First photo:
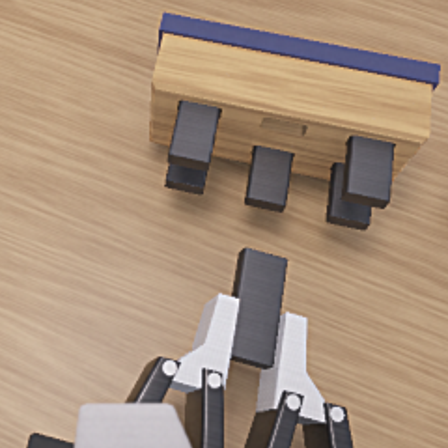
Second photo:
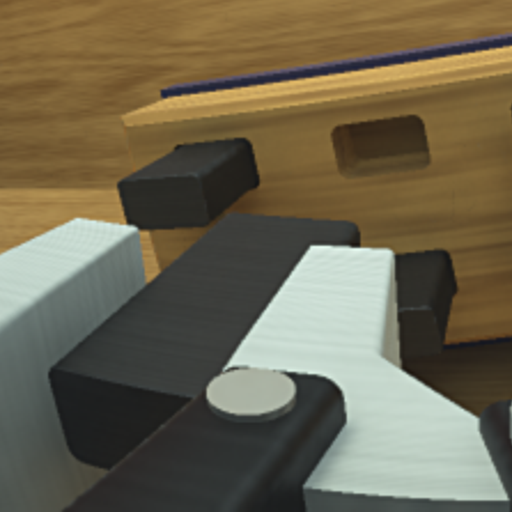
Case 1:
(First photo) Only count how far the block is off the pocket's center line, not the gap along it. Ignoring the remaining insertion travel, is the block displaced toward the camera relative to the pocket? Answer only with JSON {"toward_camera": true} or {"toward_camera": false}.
{"toward_camera": true}
